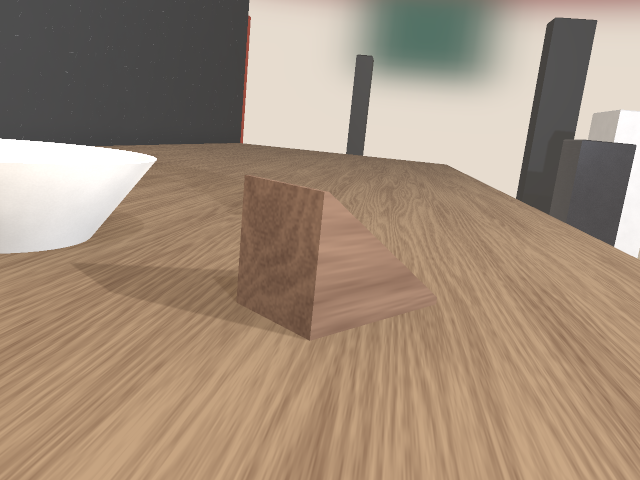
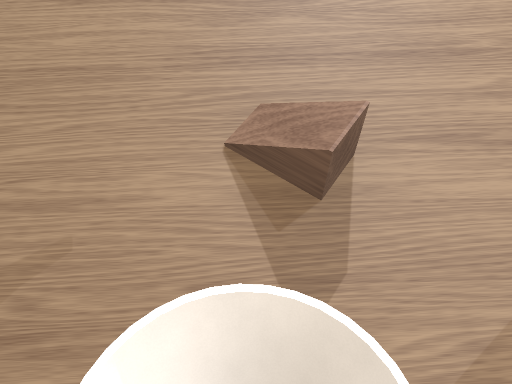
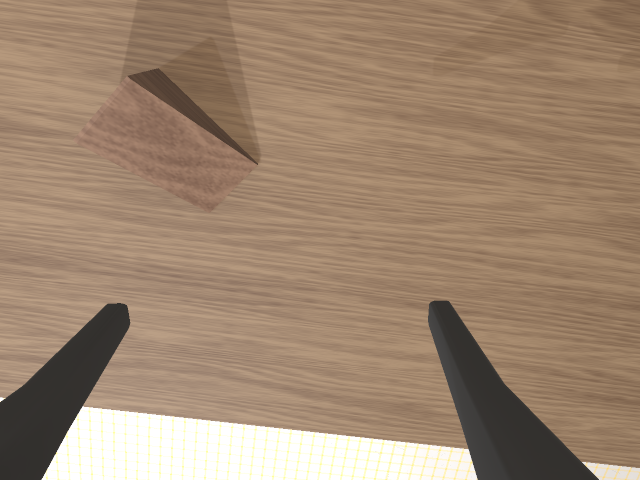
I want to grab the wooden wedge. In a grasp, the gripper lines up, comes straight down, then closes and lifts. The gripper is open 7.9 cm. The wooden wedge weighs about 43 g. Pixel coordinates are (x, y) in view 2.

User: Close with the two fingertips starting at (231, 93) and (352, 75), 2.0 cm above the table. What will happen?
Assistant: The fingers miss it, and close on air.
